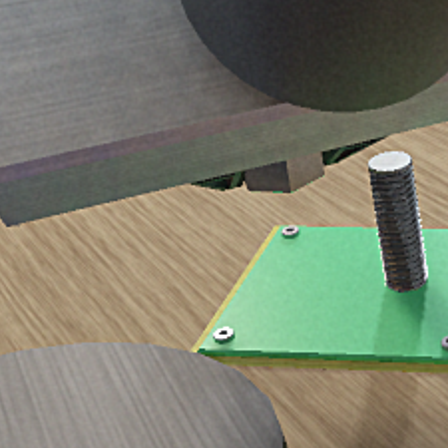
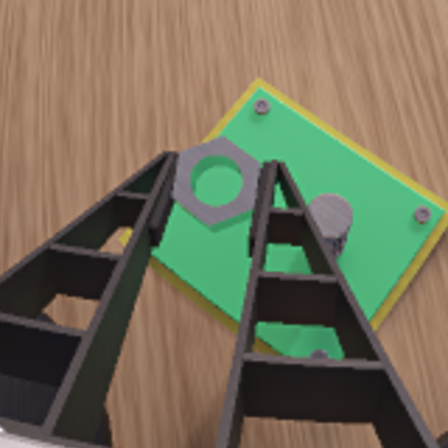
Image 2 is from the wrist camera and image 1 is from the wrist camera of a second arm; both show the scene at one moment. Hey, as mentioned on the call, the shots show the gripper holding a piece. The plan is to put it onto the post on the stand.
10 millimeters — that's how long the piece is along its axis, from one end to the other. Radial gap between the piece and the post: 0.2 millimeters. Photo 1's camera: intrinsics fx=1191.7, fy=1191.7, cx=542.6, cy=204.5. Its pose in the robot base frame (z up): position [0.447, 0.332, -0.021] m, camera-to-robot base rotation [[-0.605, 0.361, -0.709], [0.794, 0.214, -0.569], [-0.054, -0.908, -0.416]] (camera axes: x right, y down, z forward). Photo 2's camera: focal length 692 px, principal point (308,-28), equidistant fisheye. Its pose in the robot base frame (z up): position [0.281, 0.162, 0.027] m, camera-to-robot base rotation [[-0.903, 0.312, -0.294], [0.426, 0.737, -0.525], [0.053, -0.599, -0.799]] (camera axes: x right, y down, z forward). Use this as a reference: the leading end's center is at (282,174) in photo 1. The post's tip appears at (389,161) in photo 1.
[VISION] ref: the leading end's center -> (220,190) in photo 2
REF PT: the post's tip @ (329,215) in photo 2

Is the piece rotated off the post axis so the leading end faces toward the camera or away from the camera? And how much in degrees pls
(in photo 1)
away, 2 deg

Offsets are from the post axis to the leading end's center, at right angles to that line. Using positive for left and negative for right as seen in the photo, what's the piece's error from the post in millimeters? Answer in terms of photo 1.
+27.2 mm
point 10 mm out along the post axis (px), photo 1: (384,126)
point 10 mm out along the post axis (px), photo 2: (330,205)
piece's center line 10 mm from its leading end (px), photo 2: (216,180)
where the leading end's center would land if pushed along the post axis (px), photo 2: (220,191)
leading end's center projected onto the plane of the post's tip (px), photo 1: (283,180)
